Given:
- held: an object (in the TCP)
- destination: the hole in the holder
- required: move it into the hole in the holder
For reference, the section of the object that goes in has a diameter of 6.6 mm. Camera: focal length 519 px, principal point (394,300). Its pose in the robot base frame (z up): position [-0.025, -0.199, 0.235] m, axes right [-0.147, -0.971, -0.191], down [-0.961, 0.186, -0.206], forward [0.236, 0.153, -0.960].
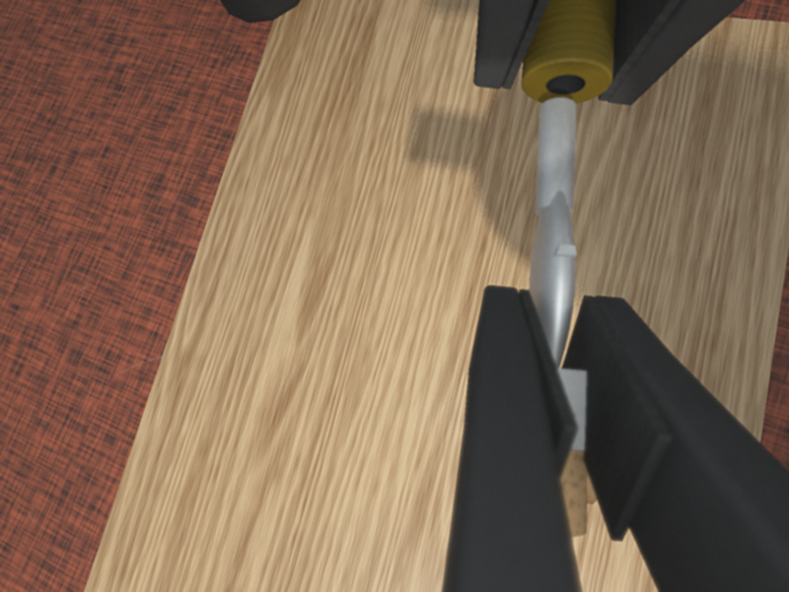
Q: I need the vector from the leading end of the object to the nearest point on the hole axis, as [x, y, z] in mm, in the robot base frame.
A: [-0.2, -1.3, -1.8]

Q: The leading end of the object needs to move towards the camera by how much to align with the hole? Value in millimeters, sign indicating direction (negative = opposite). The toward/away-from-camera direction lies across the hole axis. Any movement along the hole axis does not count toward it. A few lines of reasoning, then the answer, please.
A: Tip at (557,107), hole at (565,85)
Gap along the axis ≈ 5.3 mm
Pushed straight in, it lands at (559,80)
Its miss has a component of 5.3 px closer to the camera
Scale that way ≈ 2.84 px/mm
Offset = 5.3 / 2.84 = 1.9 mm
Answer: -1.9

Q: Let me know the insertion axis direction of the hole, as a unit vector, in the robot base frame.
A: [0.96, -0.26, 0.08]

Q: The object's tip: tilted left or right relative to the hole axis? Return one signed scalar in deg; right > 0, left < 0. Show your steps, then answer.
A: Tip at (557,107)
30 mm back along its center line: (552,264)
If it were straight, that would be at (547,266)
The difference has a component of 4.4 px right
At about 5.88 px/mm, that's 4.4 / 5.88 = 0.7 mm
Its tail end leans asin(0.7 / 30) = 1° that way, so its tip points left
Answer: -1

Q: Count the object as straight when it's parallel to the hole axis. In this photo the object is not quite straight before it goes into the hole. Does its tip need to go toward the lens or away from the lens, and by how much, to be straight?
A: Toward the lens, 3°

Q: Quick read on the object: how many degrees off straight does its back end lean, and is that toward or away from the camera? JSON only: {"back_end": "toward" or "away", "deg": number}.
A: {"back_end": "toward", "deg": 3}

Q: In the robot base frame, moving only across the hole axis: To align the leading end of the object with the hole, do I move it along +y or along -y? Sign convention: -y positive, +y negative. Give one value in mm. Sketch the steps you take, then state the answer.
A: Move right ≈ 1.1 mm, along [-0.27, -0.96, 0.08]
Move farther from the camera ≈ 1.9 mm, along [0.06, -0.10, -0.99]
y: 1.1 × -0.96 + 1.9 × -0.1 = -1.2 mm
Answer: +1.2

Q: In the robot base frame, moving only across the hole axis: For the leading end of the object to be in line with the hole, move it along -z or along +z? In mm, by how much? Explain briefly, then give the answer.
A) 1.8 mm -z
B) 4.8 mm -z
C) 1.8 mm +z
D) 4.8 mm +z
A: Move right ≈ 1.1 mm, along [-0.27, -0.96, 0.08]
Move farther from the camera ≈ 1.9 mm, along [0.06, -0.10, -0.99]
z: 1.1 × 0.08 + 1.9 × -0.99 = -1.8 mm
Answer: A

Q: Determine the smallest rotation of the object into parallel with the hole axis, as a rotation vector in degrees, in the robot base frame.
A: [-1, -3, -1]

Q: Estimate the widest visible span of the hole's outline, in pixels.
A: 40

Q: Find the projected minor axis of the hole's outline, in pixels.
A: 20

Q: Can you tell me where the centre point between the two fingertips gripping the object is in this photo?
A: (543,337)

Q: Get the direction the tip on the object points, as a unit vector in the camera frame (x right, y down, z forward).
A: [0.09, -0.98, 0.17]

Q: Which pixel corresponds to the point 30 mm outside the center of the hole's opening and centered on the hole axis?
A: (555,239)

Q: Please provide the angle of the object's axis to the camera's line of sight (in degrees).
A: 60

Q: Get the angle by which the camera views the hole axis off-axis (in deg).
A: 61
